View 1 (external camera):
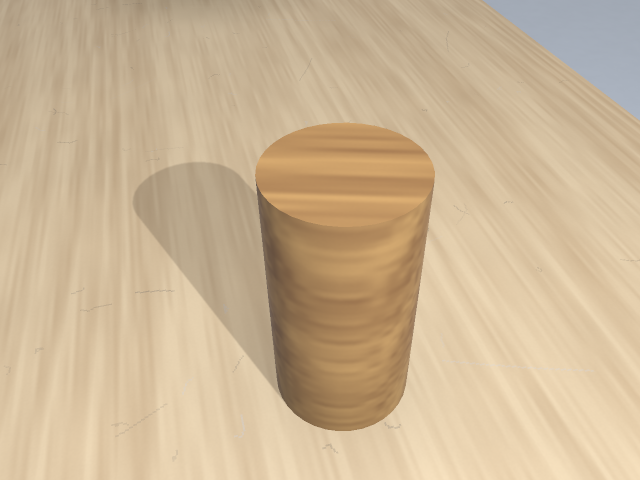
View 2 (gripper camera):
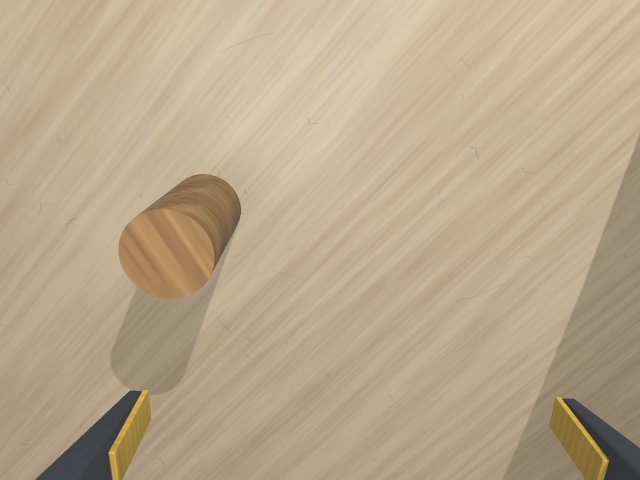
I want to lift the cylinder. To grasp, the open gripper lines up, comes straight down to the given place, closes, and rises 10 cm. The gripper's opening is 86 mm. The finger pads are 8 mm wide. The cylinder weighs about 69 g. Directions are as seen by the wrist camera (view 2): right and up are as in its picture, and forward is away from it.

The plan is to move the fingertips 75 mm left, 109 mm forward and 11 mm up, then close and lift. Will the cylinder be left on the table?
Yes.

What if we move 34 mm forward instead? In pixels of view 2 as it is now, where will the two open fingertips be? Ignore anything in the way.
(192, 363) and (494, 368)

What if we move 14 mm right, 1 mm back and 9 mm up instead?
(213, 364) and (619, 372)
